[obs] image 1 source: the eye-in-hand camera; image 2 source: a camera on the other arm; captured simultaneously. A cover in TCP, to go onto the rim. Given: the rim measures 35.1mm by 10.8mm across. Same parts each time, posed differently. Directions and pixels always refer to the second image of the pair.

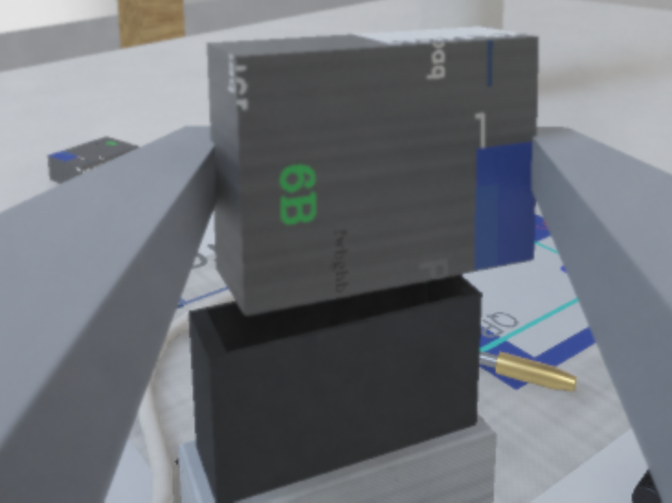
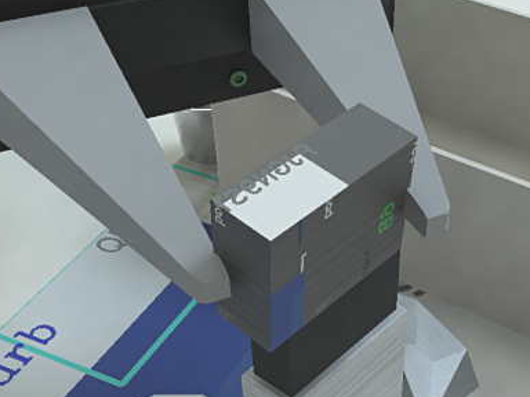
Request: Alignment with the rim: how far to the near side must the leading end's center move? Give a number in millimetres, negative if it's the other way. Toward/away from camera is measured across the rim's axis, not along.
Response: -5.2

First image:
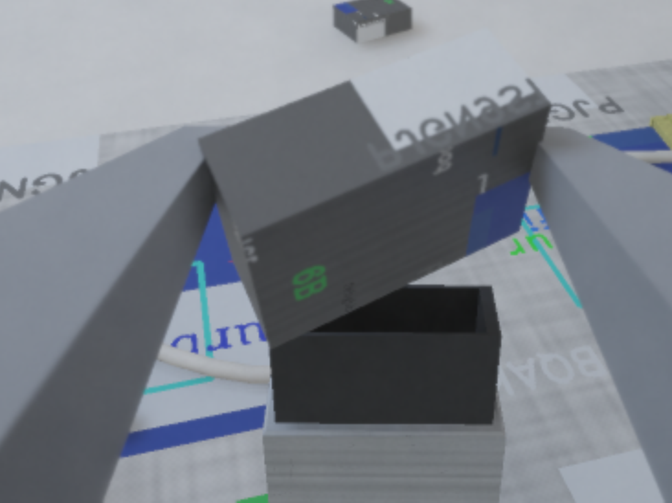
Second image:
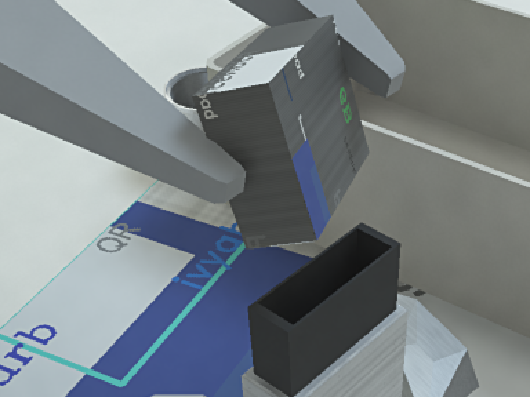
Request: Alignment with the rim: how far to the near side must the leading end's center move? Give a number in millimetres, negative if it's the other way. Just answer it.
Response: 3.9

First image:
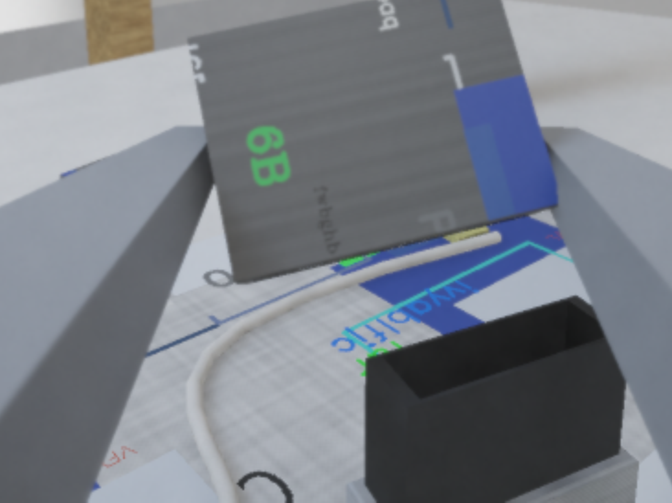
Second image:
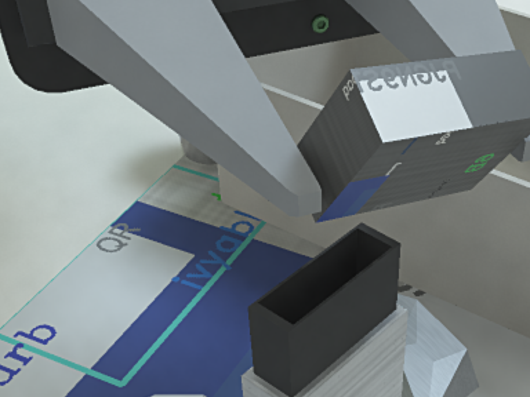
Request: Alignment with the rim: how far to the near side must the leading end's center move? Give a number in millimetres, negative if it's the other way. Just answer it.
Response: 10.9
